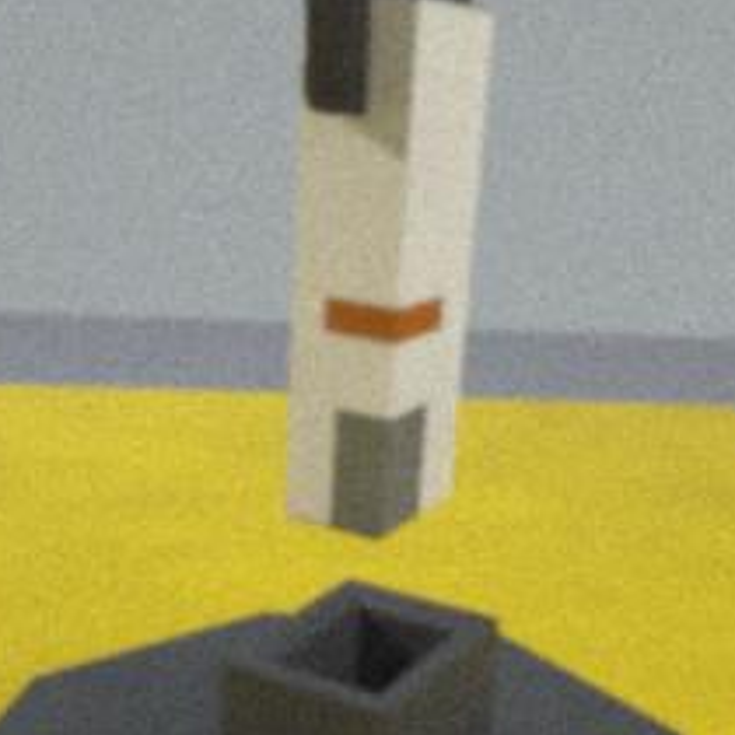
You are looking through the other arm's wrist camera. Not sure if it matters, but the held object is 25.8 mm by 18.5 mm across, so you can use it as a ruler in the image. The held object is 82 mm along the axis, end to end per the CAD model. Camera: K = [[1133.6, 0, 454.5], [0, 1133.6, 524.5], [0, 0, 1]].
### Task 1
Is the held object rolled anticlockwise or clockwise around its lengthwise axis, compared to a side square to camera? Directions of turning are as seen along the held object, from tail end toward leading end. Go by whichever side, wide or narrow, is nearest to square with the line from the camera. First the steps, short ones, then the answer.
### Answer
Across its leading end, its midline runs from [328, 498] to [412, 520]
Square to the camera, that would run from [322, 506] to [417, 512]
So it's rolled about 27° clockwise
So: Clockwise
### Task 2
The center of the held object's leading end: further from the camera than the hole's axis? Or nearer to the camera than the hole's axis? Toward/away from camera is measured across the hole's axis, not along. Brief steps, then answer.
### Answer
Leading end at [369, 509], hole at [366, 637]
Gap along the axis ≈ 16.2 mm
Pushed straight in, it lands at [367, 592]
Its miss has a component of 45.2 px further from the camera
Scale that way ≈ 2.52 px/mm
Offset = 45.2 / 2.52 = 17.9 mm
So: Further
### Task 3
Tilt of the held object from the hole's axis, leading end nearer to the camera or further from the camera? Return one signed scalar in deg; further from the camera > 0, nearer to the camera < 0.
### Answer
+1
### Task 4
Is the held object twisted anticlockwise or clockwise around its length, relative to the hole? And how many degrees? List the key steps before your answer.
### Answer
Across its leading end, its midline runs from [328, 498] to [412, 520]
Matched to the hole, that would run from [329, 498] to [411, 520]
So it's rolled about 2° anticlockwise
So: 2° anticlockwise
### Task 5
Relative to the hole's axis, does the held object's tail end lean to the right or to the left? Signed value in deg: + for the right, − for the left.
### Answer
+2
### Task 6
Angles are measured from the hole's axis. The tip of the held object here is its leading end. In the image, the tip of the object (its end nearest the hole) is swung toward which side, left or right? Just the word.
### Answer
left
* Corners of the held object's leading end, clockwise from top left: [292, 518], [361, 480], [441, 500], [379, 541]
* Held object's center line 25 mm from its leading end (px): [378, 370]
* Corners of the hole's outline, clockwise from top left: [270, 654], [358, 595], [455, 622], [376, 687]
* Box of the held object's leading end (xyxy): [292, 480, 441, 541]
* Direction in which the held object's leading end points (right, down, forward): [-0.09, 0.93, 0.37]
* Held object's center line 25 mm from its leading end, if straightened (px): [373, 369]
